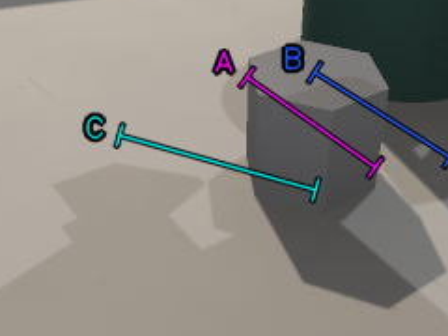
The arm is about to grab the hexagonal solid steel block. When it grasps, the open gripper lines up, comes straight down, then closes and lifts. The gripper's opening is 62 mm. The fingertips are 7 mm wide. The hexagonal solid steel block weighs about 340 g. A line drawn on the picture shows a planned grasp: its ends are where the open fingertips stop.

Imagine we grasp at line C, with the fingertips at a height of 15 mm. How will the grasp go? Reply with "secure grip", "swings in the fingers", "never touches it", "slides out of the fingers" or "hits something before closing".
never touches it
